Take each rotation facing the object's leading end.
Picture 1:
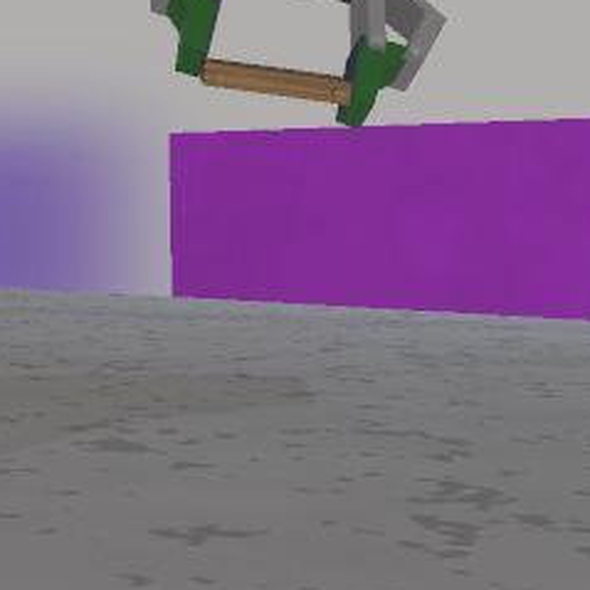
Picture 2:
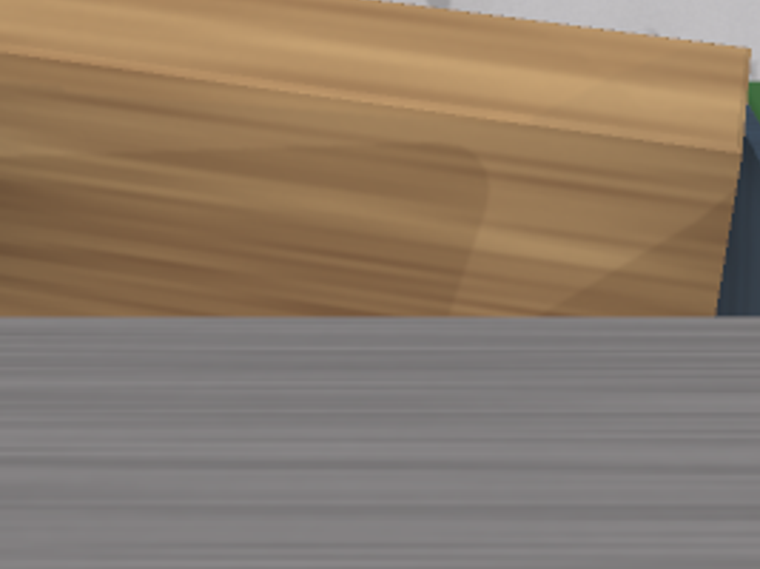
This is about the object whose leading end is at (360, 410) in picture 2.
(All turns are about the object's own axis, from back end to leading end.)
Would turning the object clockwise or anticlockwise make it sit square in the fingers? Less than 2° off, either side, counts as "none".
Clockwise
